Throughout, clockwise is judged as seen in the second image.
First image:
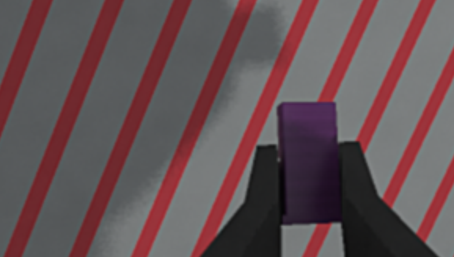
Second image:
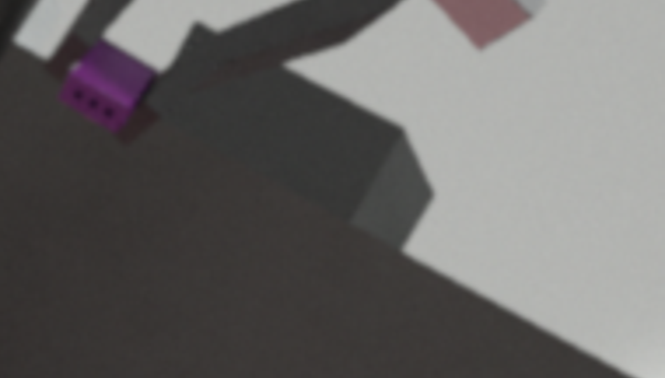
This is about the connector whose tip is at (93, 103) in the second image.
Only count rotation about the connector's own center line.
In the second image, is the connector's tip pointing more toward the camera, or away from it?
toward
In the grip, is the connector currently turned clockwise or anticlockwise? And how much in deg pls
anticlockwise, 15 deg
